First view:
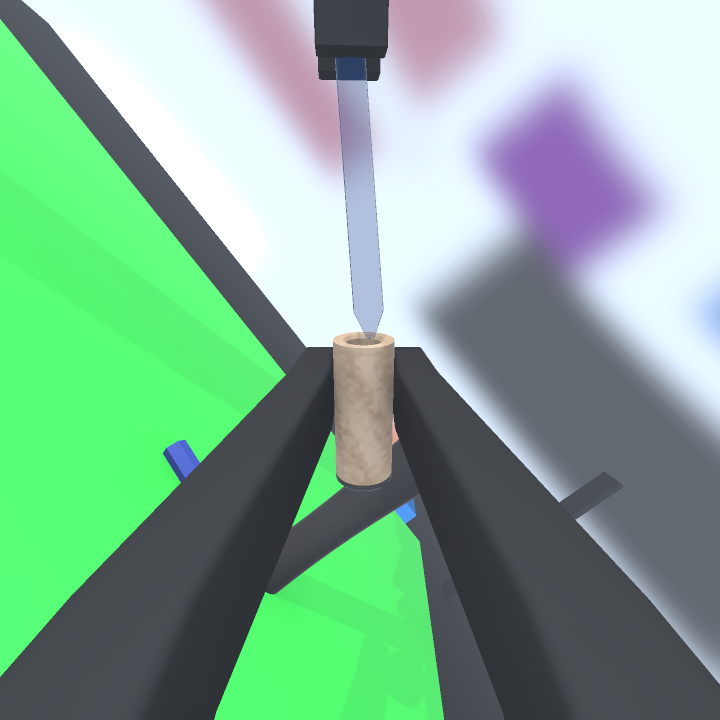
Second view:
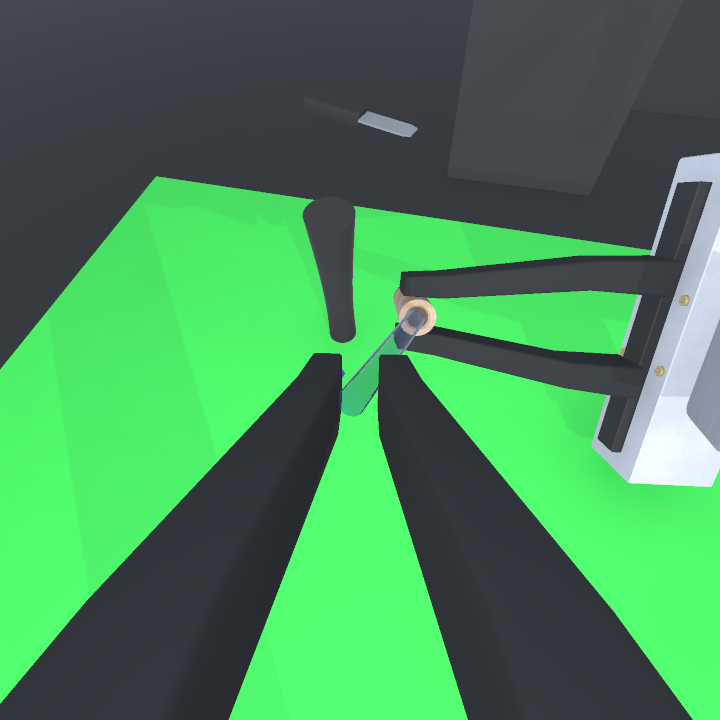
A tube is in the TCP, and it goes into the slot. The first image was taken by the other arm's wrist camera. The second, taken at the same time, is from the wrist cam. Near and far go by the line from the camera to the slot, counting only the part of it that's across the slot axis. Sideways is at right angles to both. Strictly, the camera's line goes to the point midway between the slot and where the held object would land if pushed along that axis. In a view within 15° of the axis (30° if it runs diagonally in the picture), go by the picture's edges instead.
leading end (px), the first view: (370,338)
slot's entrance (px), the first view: (363,339)
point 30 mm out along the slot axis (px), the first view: (363,221)
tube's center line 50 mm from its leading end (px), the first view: (356,150)
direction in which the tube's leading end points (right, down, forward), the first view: [0.07, 1.00, 0.01]
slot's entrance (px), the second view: (417,317)
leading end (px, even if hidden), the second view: (419,314)
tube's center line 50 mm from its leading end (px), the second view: (388,354)
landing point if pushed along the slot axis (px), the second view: (418,313)
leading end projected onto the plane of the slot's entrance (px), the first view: (370,339)

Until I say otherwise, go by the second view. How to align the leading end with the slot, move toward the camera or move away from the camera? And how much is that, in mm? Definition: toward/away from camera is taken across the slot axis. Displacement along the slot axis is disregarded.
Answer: away, 1 mm

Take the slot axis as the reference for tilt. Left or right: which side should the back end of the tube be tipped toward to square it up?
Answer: Right
